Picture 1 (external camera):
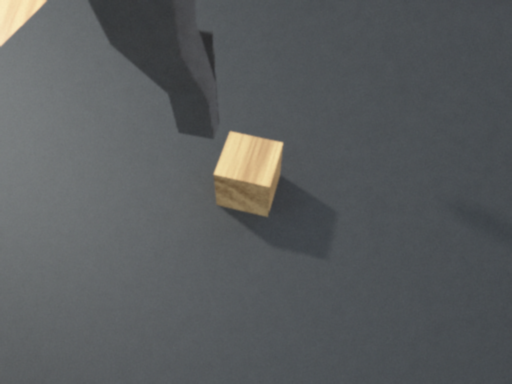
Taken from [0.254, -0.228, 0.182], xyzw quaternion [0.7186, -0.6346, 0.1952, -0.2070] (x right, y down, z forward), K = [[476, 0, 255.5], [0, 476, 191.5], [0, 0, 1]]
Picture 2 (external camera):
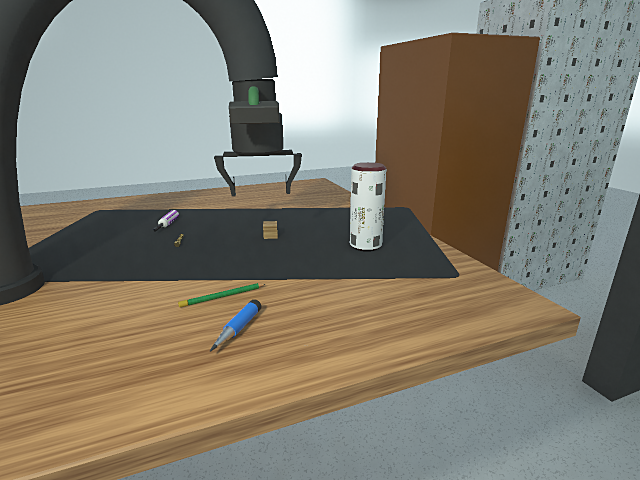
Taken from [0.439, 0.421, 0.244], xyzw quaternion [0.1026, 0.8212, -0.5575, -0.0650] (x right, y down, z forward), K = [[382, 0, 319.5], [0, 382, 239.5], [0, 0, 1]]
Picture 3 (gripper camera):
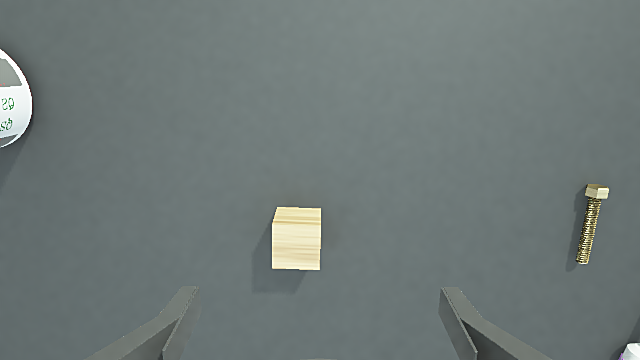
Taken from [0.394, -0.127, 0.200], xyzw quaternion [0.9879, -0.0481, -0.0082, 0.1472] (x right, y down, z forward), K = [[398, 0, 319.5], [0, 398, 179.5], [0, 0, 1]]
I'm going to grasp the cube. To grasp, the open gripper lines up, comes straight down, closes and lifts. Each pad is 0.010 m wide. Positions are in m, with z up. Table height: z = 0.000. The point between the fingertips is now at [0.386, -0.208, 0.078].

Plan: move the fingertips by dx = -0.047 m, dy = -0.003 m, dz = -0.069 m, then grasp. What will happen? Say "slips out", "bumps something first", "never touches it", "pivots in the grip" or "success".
bumps something first
